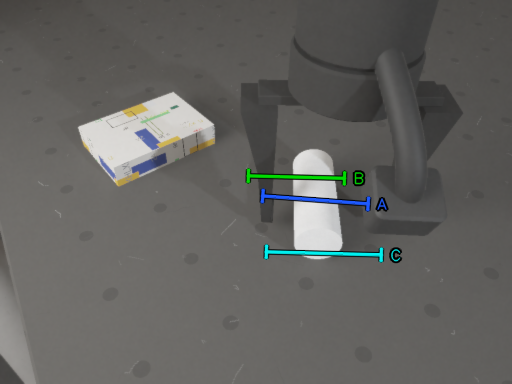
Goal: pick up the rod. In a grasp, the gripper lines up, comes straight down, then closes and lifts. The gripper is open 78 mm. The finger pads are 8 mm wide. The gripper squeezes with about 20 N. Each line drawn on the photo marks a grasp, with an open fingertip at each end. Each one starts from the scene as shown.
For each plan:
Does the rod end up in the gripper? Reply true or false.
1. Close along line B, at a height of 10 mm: true
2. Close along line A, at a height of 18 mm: true
